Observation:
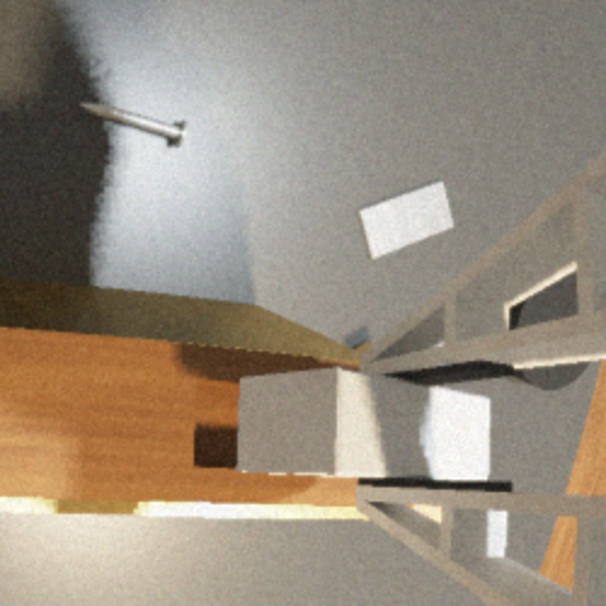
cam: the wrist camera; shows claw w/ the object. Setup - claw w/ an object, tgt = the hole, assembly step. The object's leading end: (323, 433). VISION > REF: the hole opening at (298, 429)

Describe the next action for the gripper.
Tilt the object's tail end 3° up in the image and 17° closer to the camera, pivoting on its leading end. Shift the object 1.1 mm up in the image. Then guide it straight in.
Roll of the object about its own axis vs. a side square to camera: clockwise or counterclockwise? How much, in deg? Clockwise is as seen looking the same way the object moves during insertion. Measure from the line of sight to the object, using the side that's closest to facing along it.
clockwise, 5°
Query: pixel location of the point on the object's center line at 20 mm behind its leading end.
(419, 431)
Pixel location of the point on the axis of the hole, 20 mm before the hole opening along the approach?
(358, 422)
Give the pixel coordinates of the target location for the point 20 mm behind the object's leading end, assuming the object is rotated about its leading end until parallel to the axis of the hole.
(391, 427)
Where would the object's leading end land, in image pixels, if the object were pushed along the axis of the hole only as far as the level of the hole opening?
(297, 435)
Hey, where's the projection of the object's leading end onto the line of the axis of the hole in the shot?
(323, 426)
